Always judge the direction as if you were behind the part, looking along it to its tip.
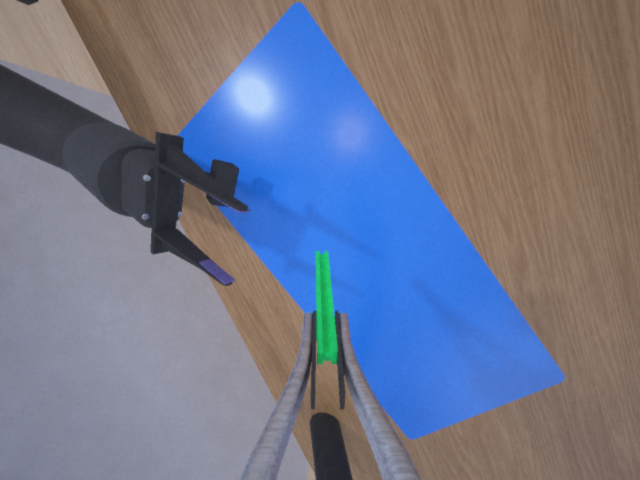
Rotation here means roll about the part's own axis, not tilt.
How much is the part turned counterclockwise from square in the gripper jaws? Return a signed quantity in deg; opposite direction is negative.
0
